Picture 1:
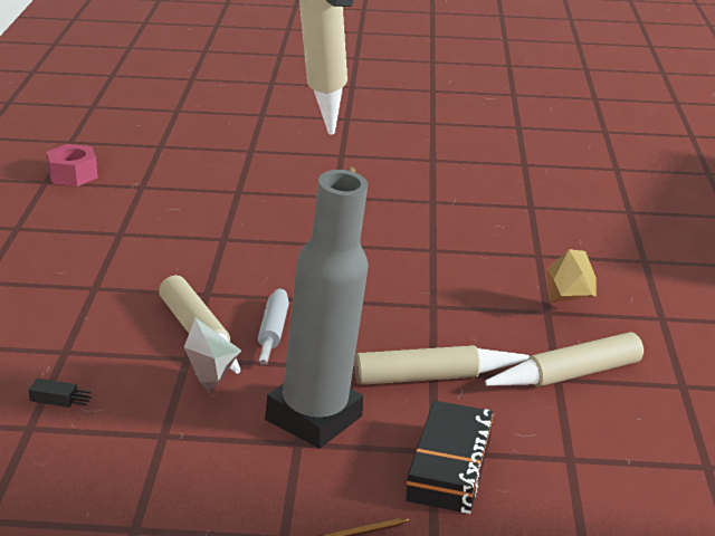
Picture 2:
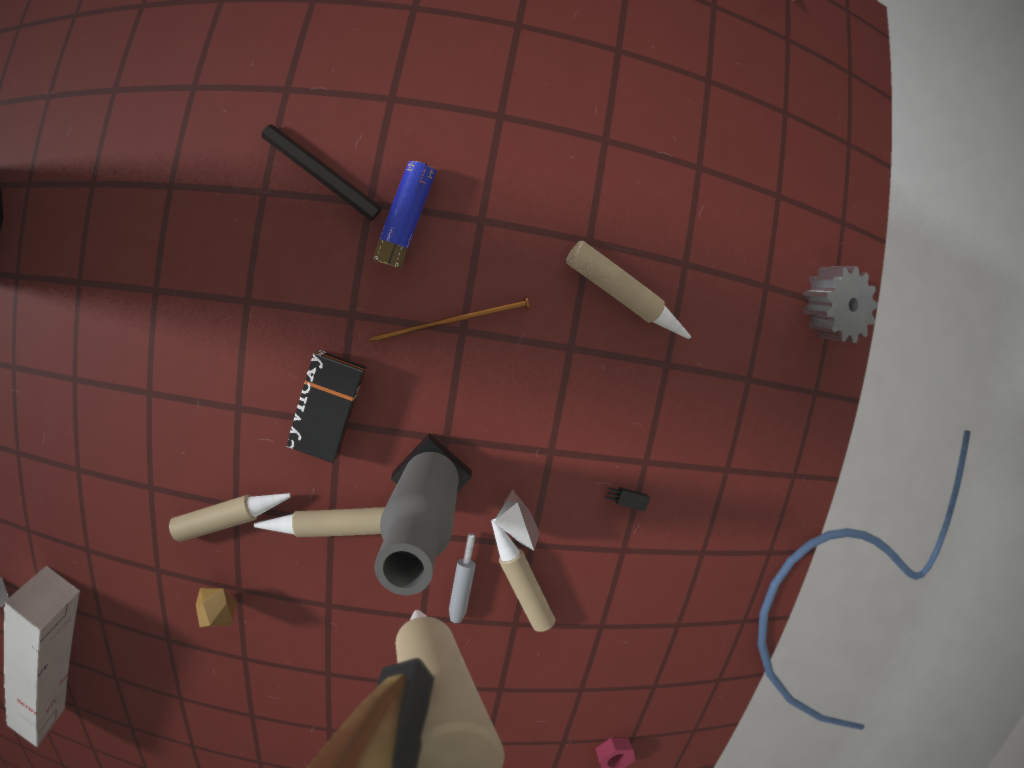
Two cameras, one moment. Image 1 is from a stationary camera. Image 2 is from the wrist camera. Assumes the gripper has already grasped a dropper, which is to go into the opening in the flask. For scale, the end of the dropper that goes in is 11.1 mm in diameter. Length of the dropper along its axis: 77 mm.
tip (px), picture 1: (331, 132)
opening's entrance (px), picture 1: (343, 182)
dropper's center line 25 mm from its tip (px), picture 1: (327, 78)
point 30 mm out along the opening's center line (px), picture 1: (352, 109)
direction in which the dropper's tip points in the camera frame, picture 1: [0.04, 0.66, 0.75]
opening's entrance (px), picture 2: (403, 569)
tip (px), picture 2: (417, 613)
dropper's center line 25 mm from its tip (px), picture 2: (425, 644)
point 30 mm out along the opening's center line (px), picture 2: (388, 619)
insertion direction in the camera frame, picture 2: [-0.06, -0.11, 0.99]
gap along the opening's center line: 17 mm
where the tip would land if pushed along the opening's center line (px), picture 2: (422, 585)
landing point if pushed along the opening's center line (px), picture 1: (326, 173)

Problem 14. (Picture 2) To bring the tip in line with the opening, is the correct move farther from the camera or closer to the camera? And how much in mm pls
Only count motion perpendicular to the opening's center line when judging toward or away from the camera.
4 mm closer

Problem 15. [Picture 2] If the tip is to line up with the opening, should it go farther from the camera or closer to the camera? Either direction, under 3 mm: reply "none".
closer

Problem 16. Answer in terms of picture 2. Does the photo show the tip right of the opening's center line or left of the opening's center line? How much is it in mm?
7 mm right

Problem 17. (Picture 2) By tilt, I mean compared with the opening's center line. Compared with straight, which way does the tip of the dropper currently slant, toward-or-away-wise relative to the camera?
Away from the camera

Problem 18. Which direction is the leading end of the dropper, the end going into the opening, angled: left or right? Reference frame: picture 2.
left

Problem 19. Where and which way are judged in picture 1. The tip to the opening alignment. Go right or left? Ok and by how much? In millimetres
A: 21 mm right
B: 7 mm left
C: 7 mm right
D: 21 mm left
C

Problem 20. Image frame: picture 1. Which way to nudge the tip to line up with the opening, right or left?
right
